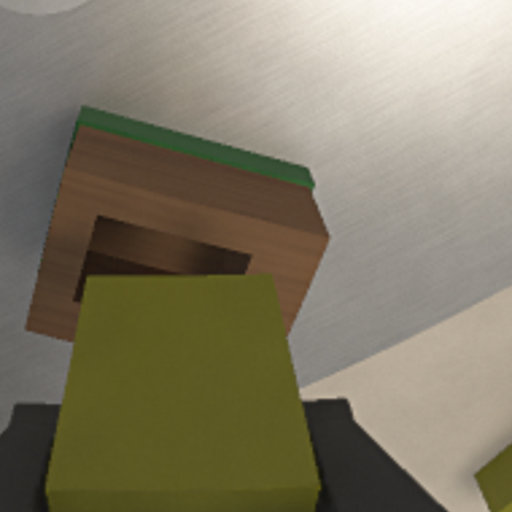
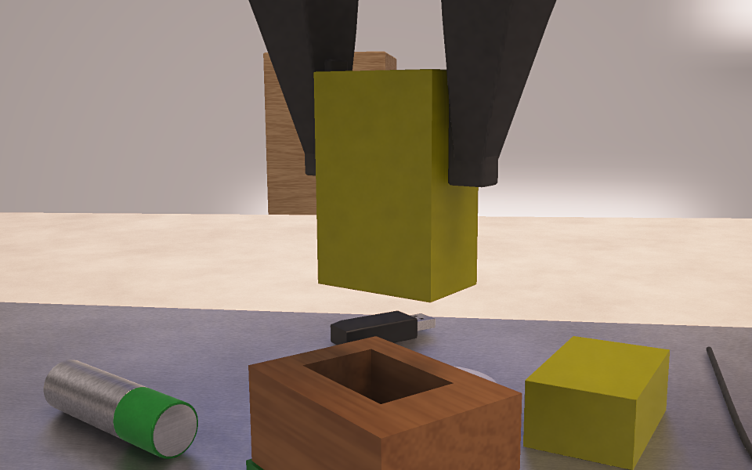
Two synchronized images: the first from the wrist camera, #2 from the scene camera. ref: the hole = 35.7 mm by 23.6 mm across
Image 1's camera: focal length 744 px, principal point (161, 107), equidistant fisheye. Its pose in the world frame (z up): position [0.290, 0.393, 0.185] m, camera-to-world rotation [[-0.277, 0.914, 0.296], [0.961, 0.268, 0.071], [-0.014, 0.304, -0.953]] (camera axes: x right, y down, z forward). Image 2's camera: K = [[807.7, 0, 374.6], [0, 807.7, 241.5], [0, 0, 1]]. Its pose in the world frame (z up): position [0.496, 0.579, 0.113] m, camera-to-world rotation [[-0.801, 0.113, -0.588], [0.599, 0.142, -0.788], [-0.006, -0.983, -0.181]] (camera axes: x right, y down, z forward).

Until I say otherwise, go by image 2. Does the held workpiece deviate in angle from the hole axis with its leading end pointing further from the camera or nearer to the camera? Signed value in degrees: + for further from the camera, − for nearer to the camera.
0
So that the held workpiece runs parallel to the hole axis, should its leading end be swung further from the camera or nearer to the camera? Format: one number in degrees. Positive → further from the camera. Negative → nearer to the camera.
0
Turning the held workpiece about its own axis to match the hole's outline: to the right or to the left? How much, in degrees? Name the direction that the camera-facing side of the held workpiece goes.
17° left
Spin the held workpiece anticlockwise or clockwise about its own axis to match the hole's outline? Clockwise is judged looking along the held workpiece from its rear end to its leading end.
clockwise
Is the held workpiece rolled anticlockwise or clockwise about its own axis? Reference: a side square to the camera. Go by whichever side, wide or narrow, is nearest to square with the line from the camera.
clockwise
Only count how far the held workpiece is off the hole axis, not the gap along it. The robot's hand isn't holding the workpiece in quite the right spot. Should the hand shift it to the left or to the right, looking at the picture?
It should shift it to the left.
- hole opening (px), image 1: (161, 279)
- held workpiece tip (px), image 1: (180, 325)
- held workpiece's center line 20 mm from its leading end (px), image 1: (181, 389)
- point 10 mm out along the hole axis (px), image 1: (160, 303)
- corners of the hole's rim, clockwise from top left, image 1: (97, 214), (252, 254), (219, 337), (72, 301)
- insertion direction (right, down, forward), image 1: [0.01, -0.30, 0.95]
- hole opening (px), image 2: (375, 374)
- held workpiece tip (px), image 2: (396, 284)
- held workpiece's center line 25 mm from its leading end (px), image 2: (396, 189)
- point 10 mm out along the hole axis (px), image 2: (375, 337)
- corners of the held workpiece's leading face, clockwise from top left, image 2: (317, 283), (368, 268), (476, 284), (430, 303)
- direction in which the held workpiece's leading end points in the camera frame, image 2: [0.01, 0.98, 0.18]
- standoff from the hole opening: 24 mm
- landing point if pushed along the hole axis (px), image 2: (397, 372)
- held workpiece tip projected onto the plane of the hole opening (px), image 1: (179, 264)
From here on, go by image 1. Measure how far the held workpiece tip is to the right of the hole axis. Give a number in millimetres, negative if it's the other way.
4
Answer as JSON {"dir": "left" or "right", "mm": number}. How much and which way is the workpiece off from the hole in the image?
{"dir": "right", "mm": 4}
